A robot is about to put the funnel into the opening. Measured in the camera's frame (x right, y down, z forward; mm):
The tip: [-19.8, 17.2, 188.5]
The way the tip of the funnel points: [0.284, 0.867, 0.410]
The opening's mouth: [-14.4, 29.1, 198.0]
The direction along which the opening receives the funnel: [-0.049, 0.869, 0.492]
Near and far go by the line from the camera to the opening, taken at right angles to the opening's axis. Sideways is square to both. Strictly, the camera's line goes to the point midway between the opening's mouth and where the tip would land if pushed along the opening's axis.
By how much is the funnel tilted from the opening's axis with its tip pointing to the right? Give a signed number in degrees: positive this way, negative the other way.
19
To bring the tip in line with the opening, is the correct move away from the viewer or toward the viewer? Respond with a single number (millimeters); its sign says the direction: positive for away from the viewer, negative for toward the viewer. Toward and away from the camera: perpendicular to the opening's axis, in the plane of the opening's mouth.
2.0
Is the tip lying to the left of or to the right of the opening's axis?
left
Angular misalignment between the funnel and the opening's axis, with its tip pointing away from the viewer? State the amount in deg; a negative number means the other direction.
-6
